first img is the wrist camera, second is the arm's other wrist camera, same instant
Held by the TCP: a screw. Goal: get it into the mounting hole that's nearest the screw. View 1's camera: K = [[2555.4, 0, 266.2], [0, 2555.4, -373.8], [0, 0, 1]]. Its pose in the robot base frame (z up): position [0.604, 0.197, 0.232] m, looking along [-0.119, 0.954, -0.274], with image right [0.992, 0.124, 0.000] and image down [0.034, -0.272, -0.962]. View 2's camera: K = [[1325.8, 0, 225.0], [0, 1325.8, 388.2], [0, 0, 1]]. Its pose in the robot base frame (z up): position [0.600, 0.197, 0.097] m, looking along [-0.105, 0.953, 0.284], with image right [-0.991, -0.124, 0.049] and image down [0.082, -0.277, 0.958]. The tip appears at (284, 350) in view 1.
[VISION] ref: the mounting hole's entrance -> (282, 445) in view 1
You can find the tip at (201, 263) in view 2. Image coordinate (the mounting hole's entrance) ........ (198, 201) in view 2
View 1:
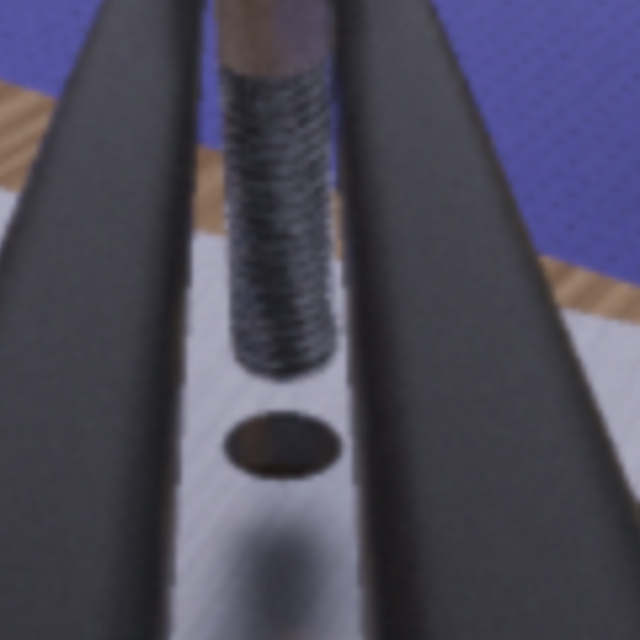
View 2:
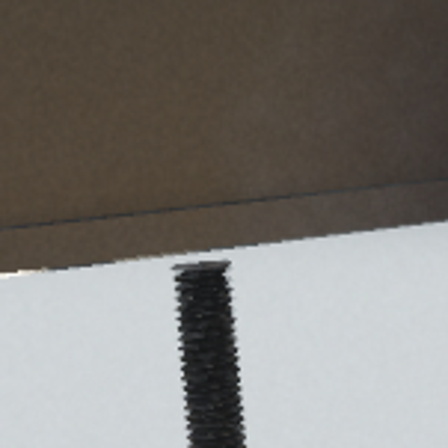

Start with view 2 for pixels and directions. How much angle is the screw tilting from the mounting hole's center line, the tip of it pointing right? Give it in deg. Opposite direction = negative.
-2
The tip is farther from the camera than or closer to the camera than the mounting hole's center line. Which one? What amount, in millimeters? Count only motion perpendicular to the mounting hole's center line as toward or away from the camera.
0 mm
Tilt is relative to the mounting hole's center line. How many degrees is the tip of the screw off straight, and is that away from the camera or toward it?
8°, away from the camera
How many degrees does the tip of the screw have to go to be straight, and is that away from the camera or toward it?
8°, toward the camera
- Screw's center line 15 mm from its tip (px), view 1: (277, 180)
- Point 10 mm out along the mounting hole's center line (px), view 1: (283, 325)
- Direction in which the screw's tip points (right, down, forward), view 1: [0.04, 0.92, 0.40]
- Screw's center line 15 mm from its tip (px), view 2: (211, 380)
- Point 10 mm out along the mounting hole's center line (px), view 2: (203, 280)
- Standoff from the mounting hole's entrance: 8 mm
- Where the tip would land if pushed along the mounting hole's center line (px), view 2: (197, 201)
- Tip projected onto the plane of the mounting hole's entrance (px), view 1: (284, 443)
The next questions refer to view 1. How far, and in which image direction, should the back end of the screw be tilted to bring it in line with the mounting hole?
2° to the right
